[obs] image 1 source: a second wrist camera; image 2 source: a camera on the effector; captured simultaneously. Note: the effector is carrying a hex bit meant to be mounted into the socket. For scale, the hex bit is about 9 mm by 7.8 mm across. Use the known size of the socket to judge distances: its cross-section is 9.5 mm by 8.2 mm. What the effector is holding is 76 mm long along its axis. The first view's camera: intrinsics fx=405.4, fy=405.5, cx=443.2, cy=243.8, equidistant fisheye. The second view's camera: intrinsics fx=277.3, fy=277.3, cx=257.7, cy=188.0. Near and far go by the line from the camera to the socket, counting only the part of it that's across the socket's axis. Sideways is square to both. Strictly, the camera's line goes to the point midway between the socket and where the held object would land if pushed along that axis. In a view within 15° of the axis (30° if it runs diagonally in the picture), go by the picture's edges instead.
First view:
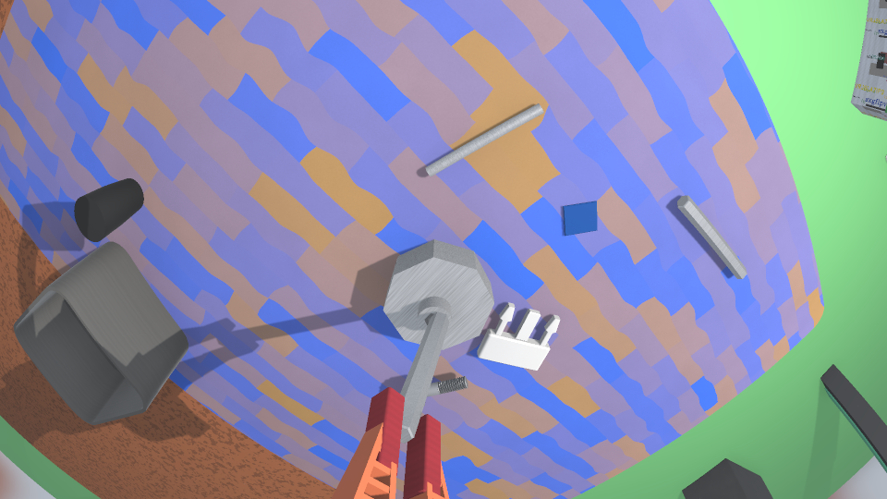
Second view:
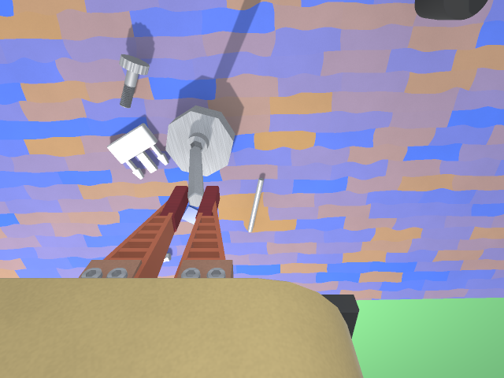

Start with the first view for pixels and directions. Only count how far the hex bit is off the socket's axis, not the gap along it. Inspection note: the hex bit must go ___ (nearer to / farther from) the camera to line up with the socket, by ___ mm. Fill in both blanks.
Farther from, 2 mm
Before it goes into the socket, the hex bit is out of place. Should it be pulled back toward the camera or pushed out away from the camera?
Pushed out
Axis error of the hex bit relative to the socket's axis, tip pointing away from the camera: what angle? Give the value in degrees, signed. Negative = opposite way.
7
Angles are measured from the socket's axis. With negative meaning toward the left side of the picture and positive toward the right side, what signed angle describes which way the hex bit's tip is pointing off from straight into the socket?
+9°
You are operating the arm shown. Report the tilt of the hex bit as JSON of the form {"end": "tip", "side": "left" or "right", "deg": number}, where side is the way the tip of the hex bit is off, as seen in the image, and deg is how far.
{"end": "tip", "side": "right", "deg": 9}
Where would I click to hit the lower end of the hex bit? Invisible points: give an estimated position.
(440, 319)
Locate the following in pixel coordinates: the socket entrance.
(434, 321)
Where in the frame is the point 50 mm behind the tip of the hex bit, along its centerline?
(417, 384)
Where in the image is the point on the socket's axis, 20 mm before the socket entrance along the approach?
(433, 348)
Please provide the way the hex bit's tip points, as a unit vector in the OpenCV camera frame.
[0.15, -0.30, 0.94]
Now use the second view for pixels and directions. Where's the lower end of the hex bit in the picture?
(195, 151)
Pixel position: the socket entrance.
(196, 146)
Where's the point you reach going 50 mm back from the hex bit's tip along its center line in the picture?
(196, 179)
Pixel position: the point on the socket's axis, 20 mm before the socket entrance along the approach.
(190, 156)
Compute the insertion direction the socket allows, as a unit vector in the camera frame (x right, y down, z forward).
[0.00, -0.48, 0.88]
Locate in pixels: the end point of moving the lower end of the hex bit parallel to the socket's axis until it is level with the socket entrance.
(196, 150)
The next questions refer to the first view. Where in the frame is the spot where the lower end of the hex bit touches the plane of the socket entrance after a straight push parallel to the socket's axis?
(440, 317)
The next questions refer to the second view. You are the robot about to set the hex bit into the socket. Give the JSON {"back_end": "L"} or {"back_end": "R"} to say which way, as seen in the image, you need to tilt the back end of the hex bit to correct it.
{"back_end": "L"}
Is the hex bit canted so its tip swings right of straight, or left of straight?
Left
